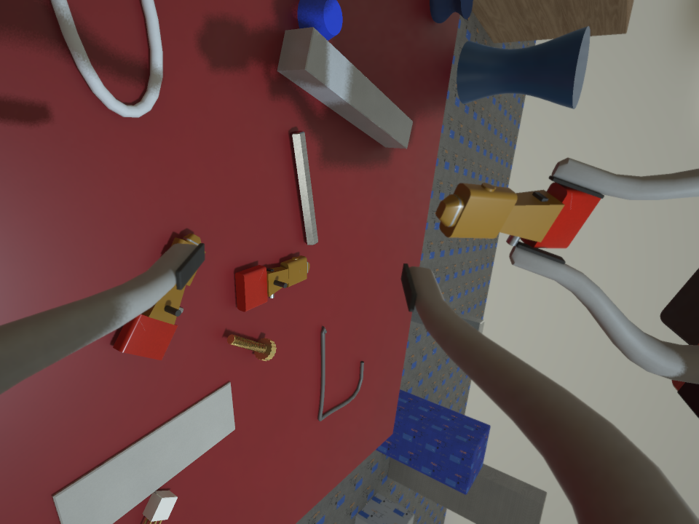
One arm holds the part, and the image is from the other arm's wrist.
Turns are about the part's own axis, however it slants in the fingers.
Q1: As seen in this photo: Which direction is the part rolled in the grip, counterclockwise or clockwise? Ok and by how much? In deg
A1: Clockwise, 8.3 deg
